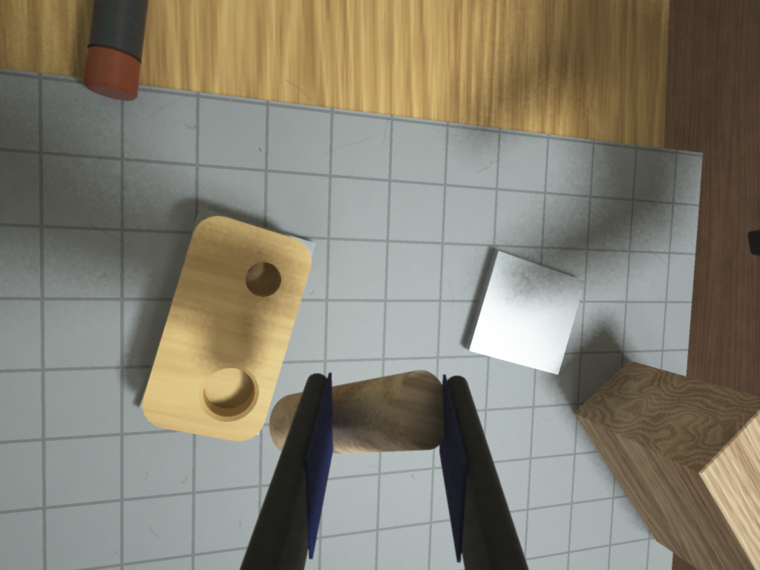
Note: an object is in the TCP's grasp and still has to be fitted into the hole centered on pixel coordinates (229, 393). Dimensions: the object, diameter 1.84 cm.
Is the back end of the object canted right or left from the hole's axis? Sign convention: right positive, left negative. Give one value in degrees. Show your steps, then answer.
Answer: Tip at [295, 424]
50 mm back along its center line: [413, 410]
If it were straight, that would be at [324, 504]
The difference has a component of 110.6 px right
At about 4.35 px/mm, that's 110.6 / 4.35 = 25.4 mm
Its back end leans asin(25.4 / 50) = 31° that way, so its tip points left
Final answer: 31
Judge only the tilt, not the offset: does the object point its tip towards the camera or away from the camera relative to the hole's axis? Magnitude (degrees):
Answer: away, 16 degrees
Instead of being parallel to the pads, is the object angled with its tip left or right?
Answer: left
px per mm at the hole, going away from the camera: 2.6
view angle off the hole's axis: 16 degrees
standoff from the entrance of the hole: 41.2 mm
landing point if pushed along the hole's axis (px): [281, 388]
